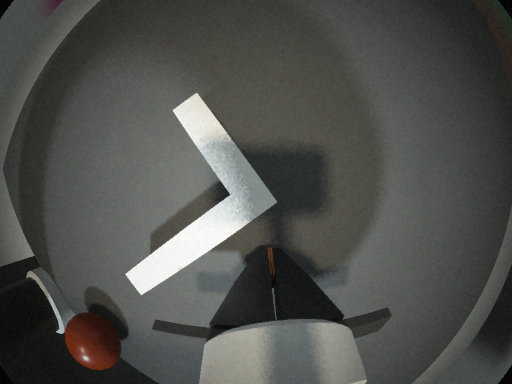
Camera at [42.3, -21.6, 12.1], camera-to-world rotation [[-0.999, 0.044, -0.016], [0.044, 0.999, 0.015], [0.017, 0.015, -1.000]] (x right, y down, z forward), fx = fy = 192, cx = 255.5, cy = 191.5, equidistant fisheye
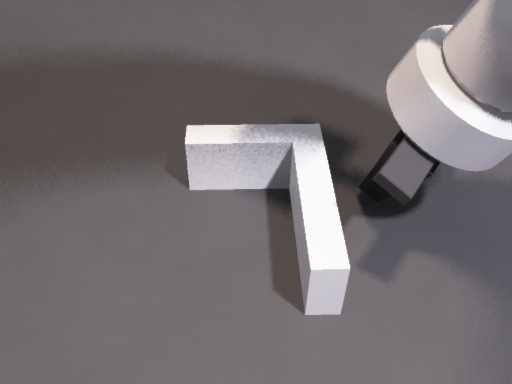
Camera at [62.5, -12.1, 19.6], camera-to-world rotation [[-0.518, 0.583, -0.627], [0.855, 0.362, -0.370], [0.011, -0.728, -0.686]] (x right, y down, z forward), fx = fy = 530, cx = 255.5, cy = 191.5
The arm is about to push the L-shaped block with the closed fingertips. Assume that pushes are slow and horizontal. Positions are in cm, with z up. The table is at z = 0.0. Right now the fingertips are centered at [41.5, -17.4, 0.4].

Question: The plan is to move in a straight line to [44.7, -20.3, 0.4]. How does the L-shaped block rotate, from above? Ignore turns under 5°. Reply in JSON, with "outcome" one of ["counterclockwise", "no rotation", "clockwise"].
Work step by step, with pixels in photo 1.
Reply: The push goes from [269, 254] to [214, 211].
In photo 1, it goes mostly left.
The center of mass is at [203, 206]. Projected to the push's height, it's at [207, 204].
The push's line passes through the center of mass.
Pushing left, through the center of mass, slides it with almost no turn.
Answer: {"outcome": "no rotation"}
